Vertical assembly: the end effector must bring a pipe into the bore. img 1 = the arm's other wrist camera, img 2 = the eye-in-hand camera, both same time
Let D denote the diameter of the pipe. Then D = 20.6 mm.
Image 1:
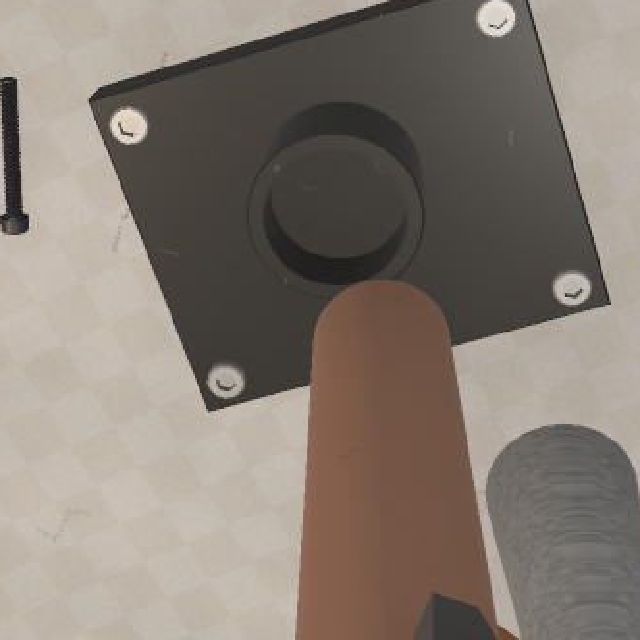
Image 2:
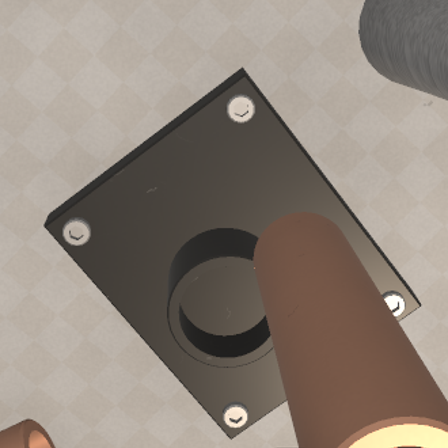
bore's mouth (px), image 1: (335, 218)
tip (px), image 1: (381, 342)
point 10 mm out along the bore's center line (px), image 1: (331, 242)
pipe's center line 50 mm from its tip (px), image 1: (391, 538)
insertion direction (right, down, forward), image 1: [0.01, -0.31, 0.95]
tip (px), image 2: (301, 259)
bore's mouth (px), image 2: (228, 312)
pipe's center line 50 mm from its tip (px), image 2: (344, 359)
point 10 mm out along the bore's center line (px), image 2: (231, 333)
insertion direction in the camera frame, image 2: [-0.06, -0.26, 0.96]
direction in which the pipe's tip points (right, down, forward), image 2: [-0.06, -0.21, 0.98]
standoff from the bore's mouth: 3 mm
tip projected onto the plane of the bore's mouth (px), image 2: (300, 254)
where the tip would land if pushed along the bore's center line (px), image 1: (382, 335)
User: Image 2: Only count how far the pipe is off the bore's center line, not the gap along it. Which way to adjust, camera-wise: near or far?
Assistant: Far.
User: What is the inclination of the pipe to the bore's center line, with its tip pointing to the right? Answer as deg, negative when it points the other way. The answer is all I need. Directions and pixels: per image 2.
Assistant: -1
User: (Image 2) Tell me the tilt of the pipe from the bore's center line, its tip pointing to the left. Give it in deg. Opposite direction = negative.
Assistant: 1
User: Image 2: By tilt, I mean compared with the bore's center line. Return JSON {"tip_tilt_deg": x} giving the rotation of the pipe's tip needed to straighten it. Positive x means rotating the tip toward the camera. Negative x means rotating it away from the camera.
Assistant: {"tip_tilt_deg": 3}
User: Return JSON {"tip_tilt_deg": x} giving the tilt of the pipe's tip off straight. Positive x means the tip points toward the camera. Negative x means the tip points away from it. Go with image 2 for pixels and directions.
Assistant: {"tip_tilt_deg": -3}
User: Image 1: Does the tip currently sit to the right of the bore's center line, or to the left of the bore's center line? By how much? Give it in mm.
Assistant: right, 9 mm
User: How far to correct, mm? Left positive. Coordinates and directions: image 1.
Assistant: 9 mm
